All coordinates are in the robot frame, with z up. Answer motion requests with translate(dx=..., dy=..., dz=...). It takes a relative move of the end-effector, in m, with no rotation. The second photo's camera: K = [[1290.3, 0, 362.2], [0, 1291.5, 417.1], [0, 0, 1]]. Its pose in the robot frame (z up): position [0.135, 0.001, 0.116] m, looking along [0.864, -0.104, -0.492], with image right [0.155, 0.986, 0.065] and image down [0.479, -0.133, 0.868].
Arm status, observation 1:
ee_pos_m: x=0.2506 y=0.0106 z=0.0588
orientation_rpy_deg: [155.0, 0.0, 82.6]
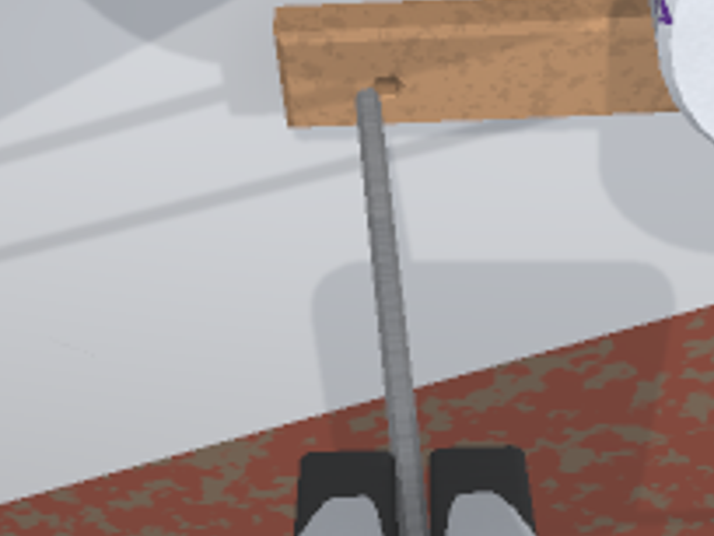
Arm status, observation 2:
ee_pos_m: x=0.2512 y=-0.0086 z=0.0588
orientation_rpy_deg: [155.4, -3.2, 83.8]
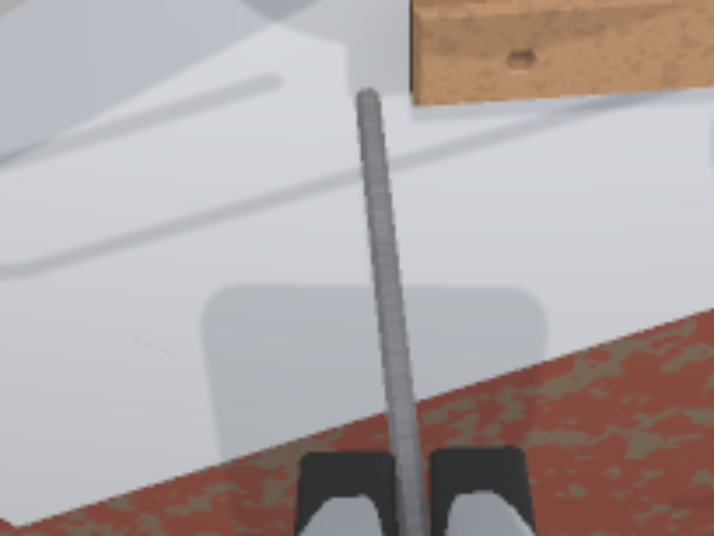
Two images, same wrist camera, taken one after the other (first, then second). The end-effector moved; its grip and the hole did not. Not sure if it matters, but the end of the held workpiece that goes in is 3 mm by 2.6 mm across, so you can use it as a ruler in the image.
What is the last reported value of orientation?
[155.4, -3.2, 83.8]
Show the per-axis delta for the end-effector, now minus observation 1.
x=0.0006 y=-0.0192 z=0.0000
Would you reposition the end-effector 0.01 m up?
translate(dx=0.0000, dy=0.0000, dz=0.0100)
